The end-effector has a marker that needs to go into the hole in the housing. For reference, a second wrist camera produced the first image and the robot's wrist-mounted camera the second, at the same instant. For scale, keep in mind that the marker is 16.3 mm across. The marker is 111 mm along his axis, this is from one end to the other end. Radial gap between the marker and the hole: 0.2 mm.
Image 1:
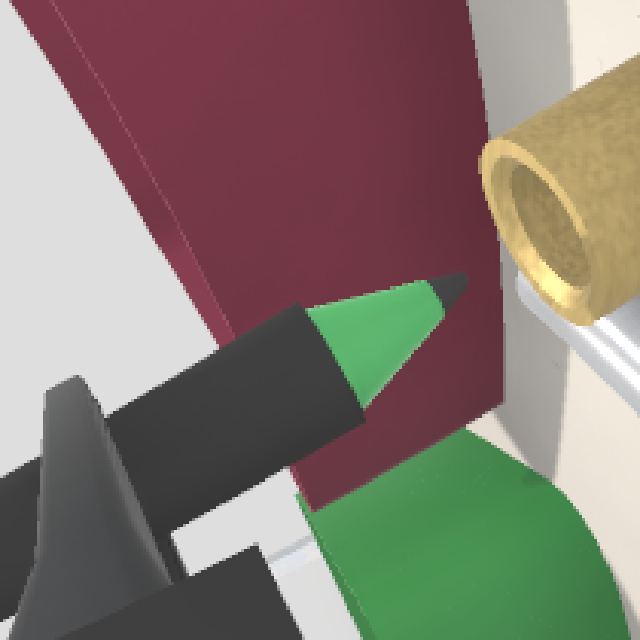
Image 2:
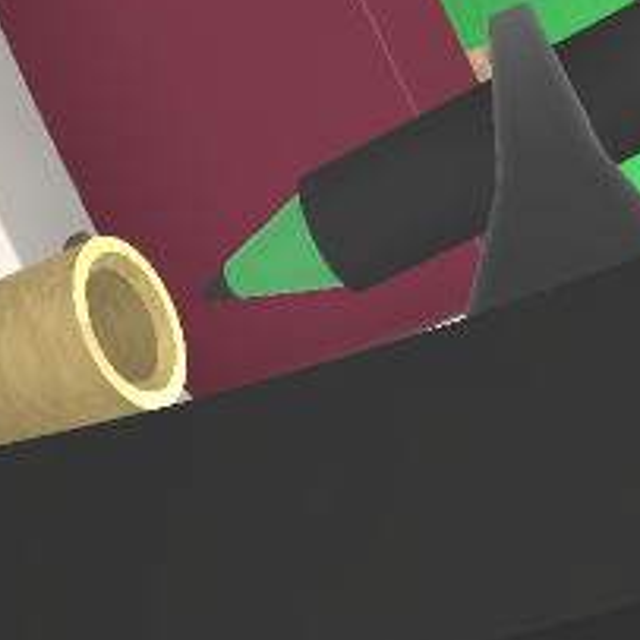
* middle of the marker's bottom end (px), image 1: [466, 277]
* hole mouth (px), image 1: [539, 233]
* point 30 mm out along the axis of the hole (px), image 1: [341, 352]
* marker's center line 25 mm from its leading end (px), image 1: [294, 383]
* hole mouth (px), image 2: [133, 321]
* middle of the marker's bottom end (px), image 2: [204, 294]
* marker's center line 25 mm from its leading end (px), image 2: [369, 215]
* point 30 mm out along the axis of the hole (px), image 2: [325, 245]
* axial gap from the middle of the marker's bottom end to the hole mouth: 11.8 mm
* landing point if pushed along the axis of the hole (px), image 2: [133, 322]
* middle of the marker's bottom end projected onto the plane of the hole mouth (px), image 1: [539, 233]
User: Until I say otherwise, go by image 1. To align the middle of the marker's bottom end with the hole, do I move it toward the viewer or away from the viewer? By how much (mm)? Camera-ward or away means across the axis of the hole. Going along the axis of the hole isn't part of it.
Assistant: 0.1 mm away
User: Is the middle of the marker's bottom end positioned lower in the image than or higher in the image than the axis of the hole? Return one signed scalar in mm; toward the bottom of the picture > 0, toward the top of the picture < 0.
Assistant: -0.1
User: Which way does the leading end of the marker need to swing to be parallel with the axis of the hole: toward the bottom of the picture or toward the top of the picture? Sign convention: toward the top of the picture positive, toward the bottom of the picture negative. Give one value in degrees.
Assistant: -1
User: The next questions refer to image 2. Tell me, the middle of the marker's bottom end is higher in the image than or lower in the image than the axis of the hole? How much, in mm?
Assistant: 0.1 mm lower
